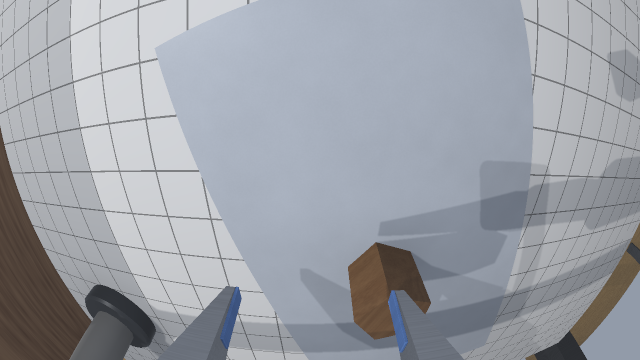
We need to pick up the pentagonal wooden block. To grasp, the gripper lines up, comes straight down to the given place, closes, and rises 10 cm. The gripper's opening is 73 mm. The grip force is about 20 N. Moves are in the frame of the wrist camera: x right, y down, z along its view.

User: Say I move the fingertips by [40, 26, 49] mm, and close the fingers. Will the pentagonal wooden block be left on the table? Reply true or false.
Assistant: false

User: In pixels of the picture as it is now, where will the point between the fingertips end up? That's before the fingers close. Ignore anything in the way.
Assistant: [374, 298]
